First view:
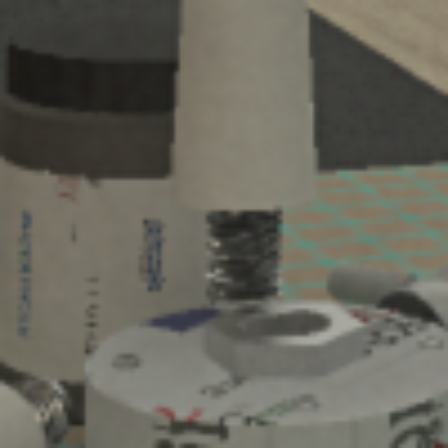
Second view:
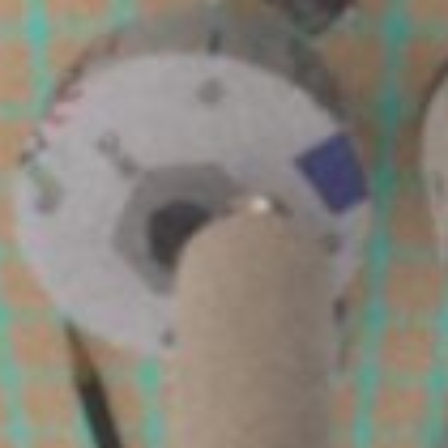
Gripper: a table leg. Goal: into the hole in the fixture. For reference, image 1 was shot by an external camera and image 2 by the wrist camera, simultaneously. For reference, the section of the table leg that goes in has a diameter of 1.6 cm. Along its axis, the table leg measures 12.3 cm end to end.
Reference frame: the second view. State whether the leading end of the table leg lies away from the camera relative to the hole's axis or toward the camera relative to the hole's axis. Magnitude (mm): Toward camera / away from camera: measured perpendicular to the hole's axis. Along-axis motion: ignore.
6 mm toward
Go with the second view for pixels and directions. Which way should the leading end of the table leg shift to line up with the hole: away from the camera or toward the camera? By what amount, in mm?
6 mm away
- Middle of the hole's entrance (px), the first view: x=285, y=322
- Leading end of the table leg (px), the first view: x=243, y=297
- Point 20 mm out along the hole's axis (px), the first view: x=288, y=228
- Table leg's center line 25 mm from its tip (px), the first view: x=244, y=182
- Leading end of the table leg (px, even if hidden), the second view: x=257, y=224
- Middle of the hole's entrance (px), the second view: x=184, y=238
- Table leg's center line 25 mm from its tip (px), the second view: x=255, y=288
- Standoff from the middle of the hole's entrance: 1 mm
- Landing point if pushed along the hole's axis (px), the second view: x=257, y=221
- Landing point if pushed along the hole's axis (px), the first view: x=243, y=304
